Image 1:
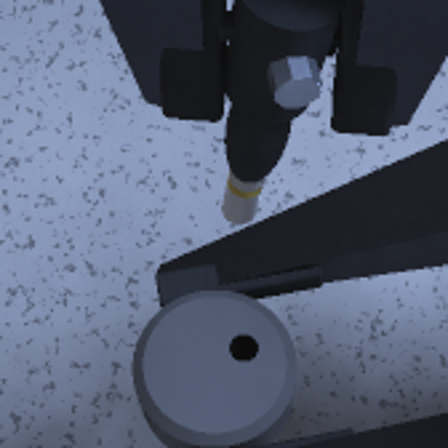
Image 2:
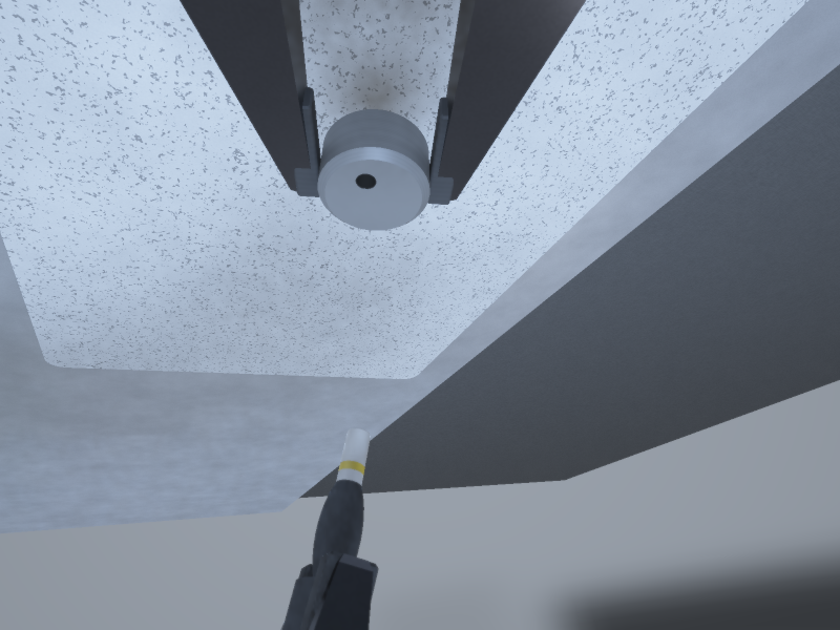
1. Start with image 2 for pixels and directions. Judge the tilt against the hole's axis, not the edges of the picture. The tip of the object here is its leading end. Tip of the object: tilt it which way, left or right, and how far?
7° to the left

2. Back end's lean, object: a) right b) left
b

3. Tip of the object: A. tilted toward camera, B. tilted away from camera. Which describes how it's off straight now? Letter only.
B

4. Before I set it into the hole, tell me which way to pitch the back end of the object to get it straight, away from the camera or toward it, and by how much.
Away from the camera by 9°

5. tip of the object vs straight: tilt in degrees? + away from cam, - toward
+9°

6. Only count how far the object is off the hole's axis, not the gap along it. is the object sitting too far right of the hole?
yes

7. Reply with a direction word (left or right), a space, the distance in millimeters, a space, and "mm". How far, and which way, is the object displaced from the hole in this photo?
right 2 mm
